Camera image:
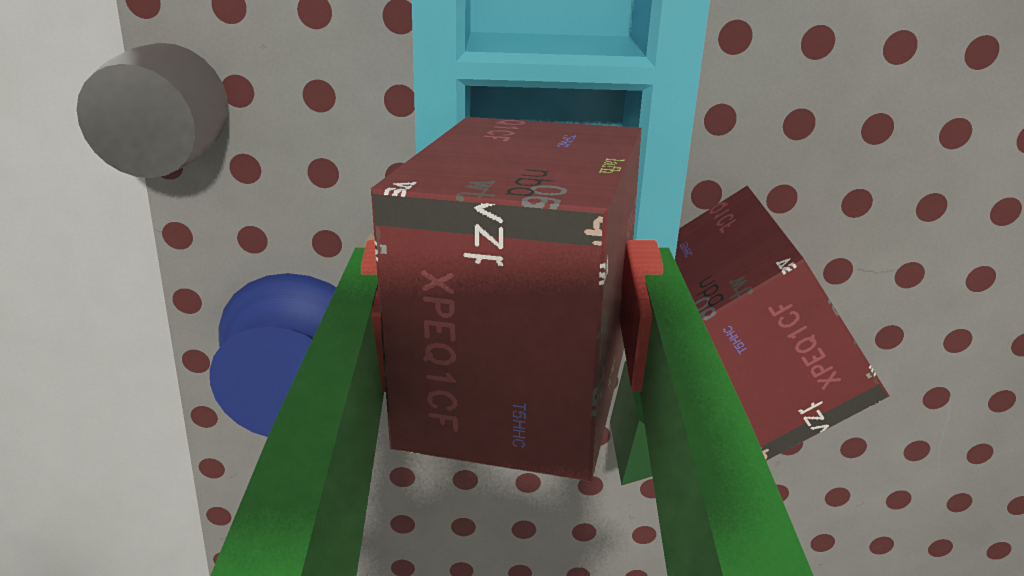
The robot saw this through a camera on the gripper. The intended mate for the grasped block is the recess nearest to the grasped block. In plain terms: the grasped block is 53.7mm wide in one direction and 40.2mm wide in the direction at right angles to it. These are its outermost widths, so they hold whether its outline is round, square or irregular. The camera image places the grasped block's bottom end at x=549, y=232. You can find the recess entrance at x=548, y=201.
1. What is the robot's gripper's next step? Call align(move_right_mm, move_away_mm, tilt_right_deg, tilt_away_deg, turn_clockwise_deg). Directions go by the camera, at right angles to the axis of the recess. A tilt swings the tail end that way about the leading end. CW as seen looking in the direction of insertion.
align(0.6, -3.1, 14, 4, 2)
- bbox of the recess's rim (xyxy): [464, 87, 643, 300]
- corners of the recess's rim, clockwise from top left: x=464, y=87, x=643, y=92, x=622, y=300, x=464, y=296
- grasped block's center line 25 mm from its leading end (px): x=525, y=273
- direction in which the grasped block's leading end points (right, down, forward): [0.24, -0.41, 0.88]
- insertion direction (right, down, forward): [0.00, -0.46, 0.89]
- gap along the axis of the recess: 13.0 mm
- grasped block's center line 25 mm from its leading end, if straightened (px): x=554, y=279
